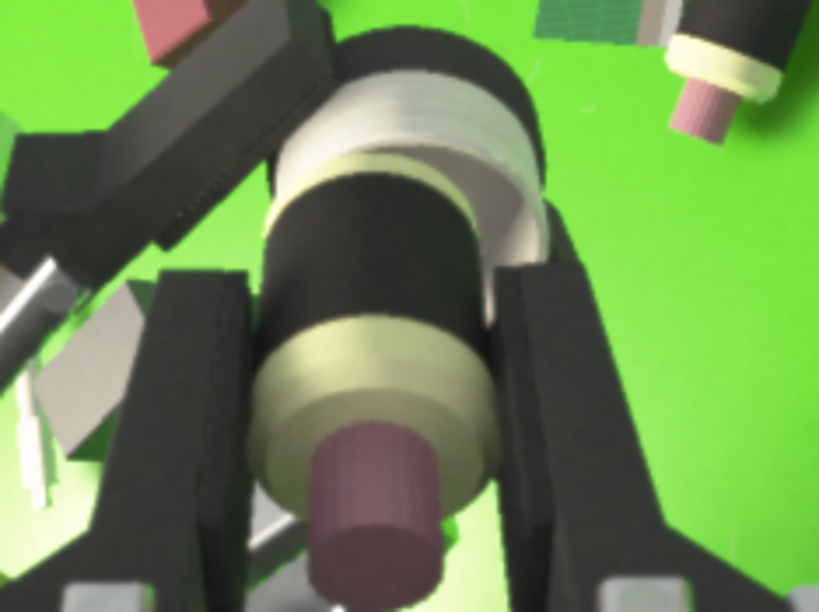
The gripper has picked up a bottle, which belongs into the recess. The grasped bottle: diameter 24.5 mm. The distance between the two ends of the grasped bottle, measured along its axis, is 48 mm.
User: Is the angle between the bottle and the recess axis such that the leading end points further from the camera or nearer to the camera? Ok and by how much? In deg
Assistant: 0°
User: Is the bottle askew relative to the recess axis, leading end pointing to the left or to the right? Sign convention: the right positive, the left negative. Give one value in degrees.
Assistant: 0
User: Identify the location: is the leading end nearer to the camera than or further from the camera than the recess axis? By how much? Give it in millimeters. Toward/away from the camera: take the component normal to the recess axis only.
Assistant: Nearer, 5 mm
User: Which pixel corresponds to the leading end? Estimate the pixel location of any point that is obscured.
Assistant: (370, 229)
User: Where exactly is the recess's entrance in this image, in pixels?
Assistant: (410, 248)
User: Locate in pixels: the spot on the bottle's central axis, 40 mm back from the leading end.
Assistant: (374, 495)
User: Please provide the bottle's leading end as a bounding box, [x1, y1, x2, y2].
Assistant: [283, 158, 458, 296]
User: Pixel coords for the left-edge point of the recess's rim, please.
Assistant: (283, 252)
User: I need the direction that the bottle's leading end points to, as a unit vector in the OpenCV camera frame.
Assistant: [0.01, -0.54, 0.84]
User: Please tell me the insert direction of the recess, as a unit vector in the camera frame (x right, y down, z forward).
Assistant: [0.01, -0.54, 0.84]
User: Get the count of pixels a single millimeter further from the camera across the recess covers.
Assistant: 6.5
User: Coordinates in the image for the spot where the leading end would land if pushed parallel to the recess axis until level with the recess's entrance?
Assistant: (370, 215)
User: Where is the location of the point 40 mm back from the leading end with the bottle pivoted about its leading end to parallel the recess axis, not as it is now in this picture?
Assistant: (374, 495)
